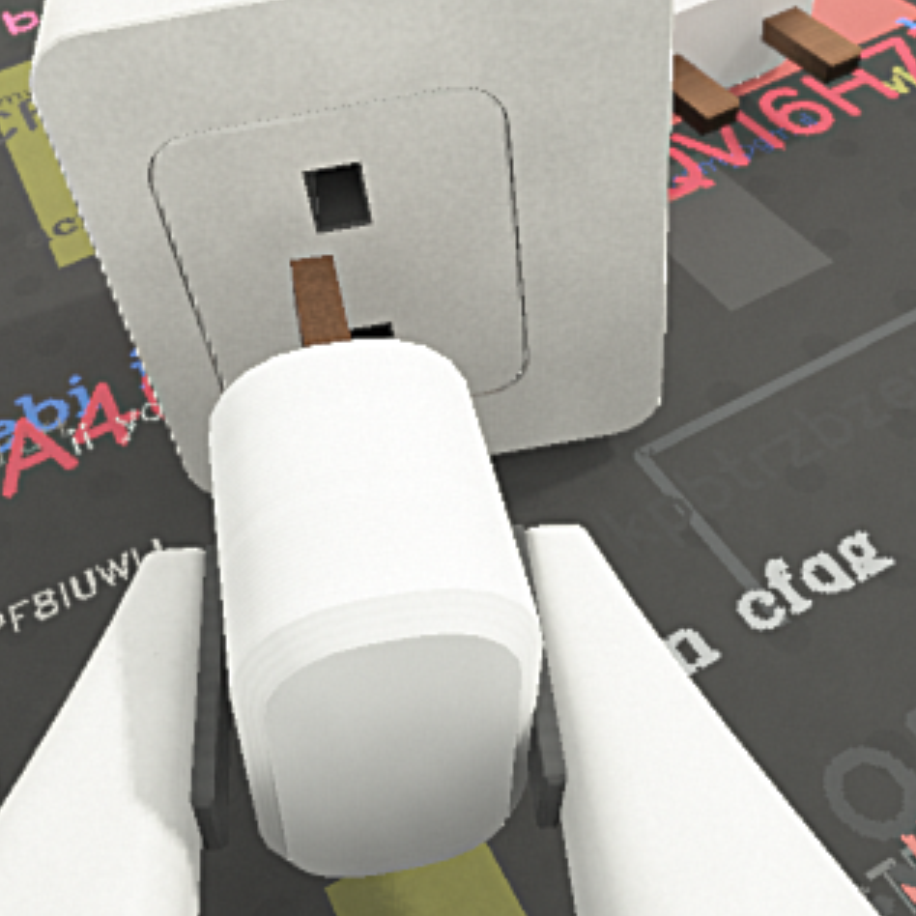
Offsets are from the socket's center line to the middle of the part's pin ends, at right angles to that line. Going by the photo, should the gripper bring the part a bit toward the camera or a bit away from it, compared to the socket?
A bit toward the camera, 3.6 mm.
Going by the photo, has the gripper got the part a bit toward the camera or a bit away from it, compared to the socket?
A bit away from the camera, 3.6 mm.
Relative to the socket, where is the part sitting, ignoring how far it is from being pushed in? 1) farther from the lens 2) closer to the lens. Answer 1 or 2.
1
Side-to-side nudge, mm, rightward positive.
4.5 mm
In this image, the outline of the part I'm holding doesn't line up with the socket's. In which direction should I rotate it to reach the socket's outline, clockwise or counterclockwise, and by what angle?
Counterclockwise, 7°.
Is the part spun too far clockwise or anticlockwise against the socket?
clockwise
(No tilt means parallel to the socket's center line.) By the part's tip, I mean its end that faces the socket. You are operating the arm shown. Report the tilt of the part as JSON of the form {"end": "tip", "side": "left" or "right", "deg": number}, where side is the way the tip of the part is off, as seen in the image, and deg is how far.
{"end": "tip", "side": "left", "deg": 4}
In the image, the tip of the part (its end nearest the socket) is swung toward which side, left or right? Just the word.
left
